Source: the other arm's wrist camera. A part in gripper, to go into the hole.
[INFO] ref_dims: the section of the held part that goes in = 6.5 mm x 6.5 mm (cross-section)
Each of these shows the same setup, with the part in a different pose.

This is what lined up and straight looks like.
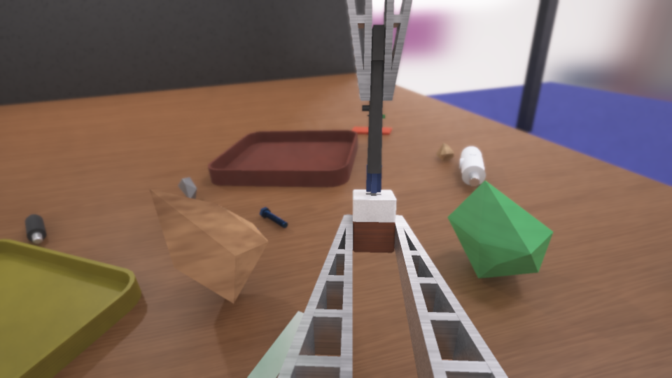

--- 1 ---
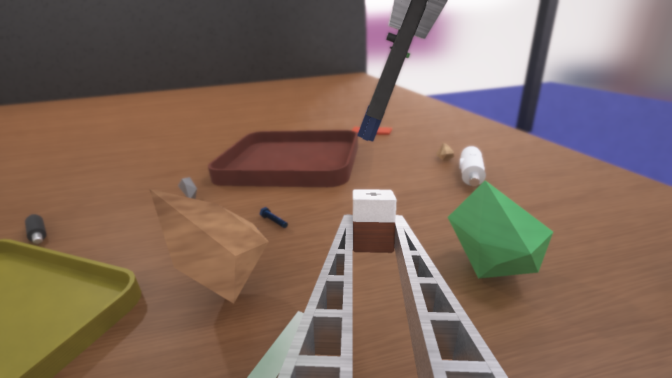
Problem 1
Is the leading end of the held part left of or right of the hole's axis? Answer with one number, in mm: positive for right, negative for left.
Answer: -3.9
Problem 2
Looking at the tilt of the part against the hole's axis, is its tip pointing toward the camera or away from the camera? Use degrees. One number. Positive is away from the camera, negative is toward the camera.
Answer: 7
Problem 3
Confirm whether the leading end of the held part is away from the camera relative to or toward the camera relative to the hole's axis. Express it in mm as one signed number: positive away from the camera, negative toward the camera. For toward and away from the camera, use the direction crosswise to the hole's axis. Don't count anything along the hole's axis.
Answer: -14.9
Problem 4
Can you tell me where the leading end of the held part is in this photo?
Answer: (365, 138)

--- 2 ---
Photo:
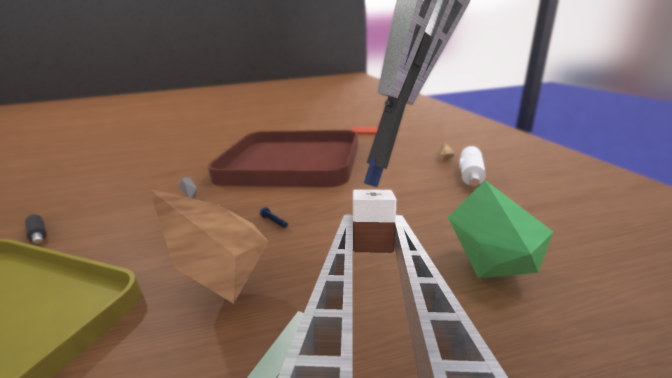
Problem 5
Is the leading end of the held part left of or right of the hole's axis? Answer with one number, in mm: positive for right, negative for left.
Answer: -1.4
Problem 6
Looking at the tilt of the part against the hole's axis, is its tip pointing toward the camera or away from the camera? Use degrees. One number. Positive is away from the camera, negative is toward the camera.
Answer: -6
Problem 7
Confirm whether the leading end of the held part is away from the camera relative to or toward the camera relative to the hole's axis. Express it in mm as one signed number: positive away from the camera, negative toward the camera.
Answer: 2.8
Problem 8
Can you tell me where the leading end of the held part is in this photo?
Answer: (370, 185)

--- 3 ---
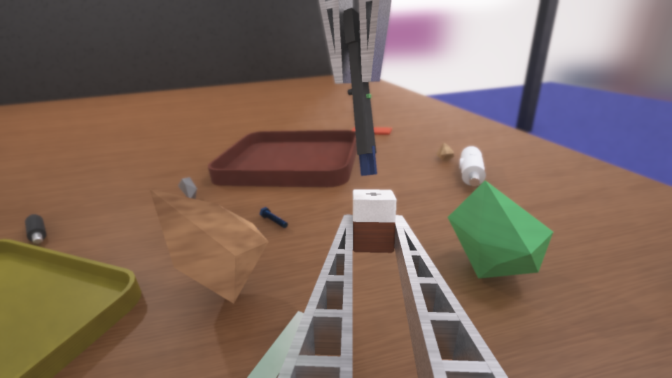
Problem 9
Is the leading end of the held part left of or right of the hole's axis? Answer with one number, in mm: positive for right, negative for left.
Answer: -2.1
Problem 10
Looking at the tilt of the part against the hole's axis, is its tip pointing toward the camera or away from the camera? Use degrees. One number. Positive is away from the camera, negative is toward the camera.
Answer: -9
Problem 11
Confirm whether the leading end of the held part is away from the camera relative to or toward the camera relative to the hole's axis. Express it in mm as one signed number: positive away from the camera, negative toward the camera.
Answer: -5.1
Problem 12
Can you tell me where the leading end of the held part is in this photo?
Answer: (369, 175)

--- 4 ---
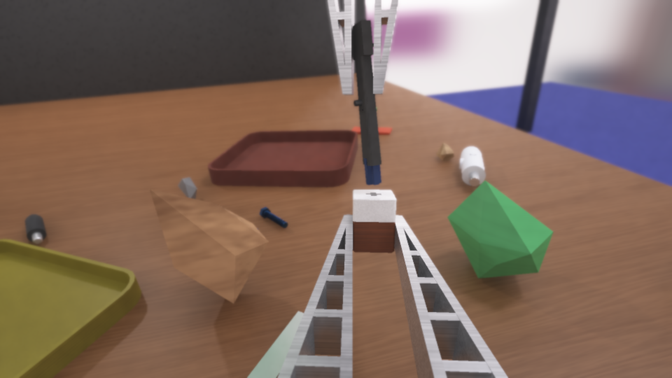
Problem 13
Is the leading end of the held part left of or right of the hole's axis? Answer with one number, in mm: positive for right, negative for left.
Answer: 0.0
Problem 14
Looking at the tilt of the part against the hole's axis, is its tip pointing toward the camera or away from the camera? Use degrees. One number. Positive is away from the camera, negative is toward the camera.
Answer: 1
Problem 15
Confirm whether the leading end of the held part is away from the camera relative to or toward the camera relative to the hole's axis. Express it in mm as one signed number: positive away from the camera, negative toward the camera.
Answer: 3.8
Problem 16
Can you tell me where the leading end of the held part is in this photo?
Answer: (373, 183)

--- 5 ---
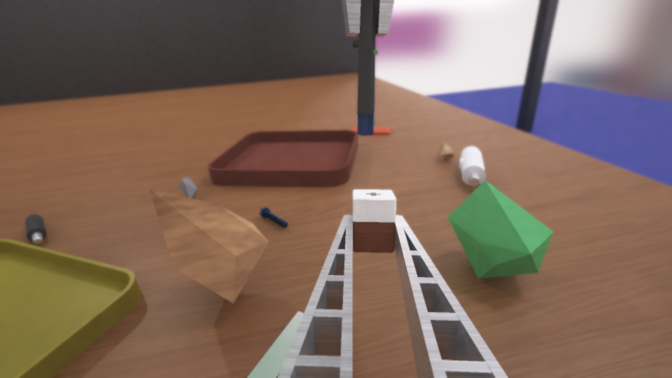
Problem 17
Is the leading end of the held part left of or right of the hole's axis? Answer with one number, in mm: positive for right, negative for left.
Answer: -4.0
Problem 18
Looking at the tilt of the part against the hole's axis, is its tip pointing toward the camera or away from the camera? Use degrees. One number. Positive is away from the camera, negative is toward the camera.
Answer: 5
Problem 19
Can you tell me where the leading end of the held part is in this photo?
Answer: (365, 134)

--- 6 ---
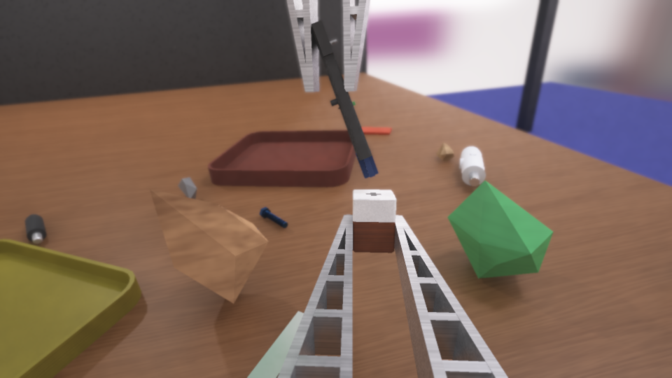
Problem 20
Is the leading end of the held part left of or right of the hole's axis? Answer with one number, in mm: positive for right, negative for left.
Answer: -1.1
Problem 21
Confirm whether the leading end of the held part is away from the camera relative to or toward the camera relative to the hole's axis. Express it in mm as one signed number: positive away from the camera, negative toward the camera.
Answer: 4.2
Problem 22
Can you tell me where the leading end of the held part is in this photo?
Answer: (371, 175)
